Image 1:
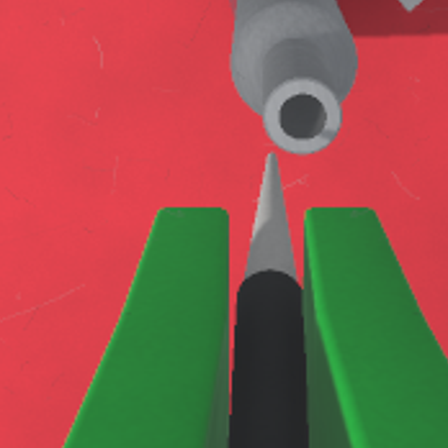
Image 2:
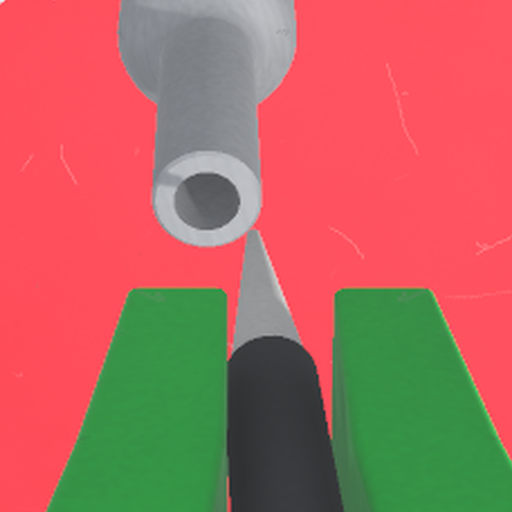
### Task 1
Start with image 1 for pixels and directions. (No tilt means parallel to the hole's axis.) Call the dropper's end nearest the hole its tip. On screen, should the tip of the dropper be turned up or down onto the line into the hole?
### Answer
down
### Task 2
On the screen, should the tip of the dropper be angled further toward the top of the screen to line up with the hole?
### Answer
No
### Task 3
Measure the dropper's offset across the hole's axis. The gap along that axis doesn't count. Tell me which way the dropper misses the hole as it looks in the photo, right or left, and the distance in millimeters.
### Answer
Left, 4.7 millimeters
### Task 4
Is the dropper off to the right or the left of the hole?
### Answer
It's off to the left.
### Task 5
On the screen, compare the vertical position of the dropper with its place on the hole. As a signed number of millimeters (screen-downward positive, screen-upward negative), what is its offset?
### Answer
+2.9 mm
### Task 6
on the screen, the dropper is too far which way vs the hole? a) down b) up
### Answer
a
